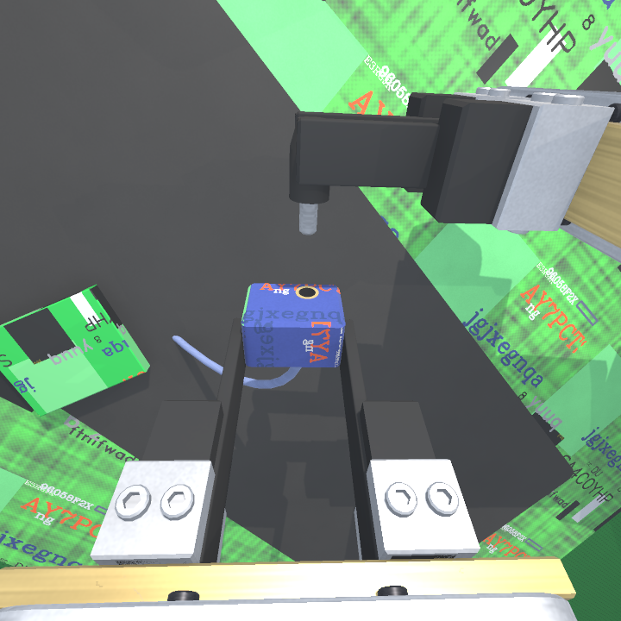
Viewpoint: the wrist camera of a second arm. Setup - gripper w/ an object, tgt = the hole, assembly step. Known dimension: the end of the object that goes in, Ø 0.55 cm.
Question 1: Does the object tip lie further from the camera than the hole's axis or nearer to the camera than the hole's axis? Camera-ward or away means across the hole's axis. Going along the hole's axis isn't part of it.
Further
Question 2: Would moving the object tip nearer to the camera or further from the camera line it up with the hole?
Nearer
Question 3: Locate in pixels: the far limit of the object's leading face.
[307, 230]
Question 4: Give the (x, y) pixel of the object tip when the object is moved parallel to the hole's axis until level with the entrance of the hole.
[305, 283]
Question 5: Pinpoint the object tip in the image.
[307, 232]
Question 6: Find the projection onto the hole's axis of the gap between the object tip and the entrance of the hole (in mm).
19.2
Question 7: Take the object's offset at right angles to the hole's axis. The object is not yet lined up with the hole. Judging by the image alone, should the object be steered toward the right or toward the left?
Toward the right
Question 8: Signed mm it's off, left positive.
0.6 mm
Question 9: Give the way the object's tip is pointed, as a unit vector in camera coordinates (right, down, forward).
[-0.05, 0.82, 0.56]
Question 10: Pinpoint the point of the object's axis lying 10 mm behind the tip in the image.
[308, 201]
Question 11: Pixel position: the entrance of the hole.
[307, 292]
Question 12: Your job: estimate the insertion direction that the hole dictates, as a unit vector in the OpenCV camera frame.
[-0.04, 0.80, 0.60]
